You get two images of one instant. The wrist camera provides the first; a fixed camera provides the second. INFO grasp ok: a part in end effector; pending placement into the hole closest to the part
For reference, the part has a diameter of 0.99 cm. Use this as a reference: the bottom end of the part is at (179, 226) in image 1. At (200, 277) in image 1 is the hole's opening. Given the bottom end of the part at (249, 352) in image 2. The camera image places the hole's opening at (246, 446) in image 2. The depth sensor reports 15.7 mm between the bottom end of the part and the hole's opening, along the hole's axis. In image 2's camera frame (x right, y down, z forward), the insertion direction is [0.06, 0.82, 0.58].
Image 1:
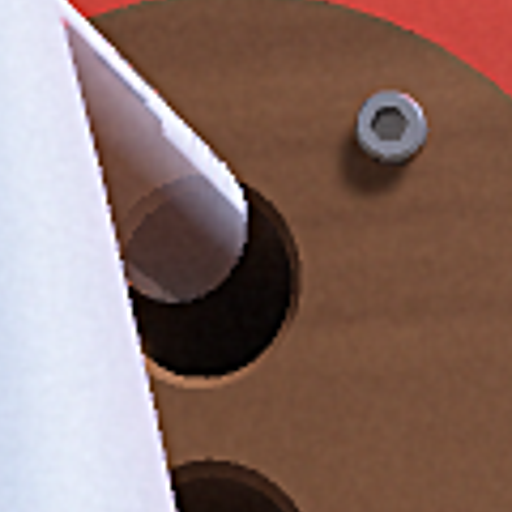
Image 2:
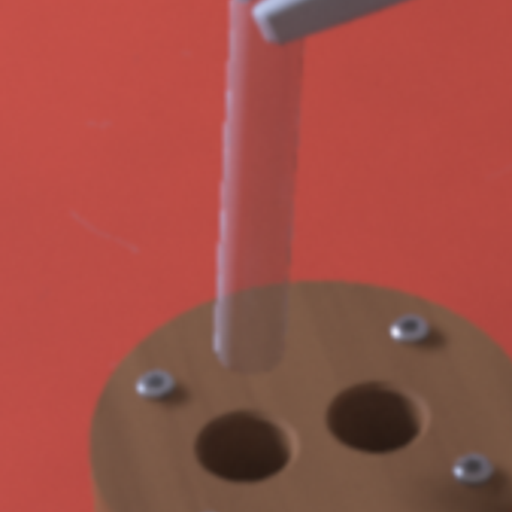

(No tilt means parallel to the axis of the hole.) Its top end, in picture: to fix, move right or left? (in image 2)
left

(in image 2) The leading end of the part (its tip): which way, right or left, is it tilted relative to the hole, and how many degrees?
Left, 5.0°

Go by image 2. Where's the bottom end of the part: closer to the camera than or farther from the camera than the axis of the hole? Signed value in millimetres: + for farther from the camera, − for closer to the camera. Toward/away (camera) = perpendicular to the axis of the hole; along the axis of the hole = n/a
2.5

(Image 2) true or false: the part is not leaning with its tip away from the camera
false

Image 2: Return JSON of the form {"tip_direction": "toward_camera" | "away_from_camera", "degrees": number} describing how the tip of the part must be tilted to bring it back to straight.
{"tip_direction": "toward_camera", "degrees": 2.6}

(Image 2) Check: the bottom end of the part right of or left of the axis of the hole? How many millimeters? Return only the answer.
1.3 mm right
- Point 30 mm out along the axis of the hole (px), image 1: (89, 118)
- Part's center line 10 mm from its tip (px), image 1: (132, 183)
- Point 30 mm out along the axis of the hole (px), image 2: (236, 288)
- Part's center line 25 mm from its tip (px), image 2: (257, 222)
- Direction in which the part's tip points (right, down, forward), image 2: [-0.03, 0.79, 0.61]
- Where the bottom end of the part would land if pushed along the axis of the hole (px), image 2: (254, 433)
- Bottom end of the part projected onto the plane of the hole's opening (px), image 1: (231, 301)
